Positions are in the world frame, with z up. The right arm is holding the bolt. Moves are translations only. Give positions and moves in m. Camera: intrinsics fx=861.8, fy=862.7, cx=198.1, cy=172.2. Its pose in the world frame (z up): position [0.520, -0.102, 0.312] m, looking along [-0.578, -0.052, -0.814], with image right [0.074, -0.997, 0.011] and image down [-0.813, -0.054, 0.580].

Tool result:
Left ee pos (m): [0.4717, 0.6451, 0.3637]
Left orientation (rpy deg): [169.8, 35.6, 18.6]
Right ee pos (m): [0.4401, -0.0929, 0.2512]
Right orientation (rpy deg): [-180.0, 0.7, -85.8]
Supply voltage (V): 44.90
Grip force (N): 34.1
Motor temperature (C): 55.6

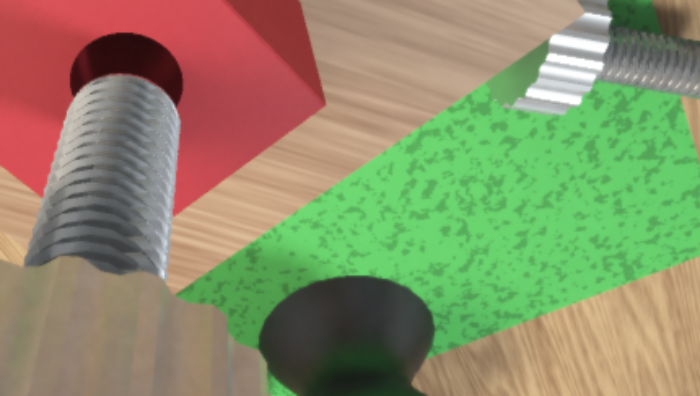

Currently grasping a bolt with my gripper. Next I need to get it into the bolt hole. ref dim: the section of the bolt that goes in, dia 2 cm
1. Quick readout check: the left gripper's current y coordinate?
0.6451 m
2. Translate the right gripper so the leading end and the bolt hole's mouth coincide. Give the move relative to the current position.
[0.0032, 0.0001, -0.0073]
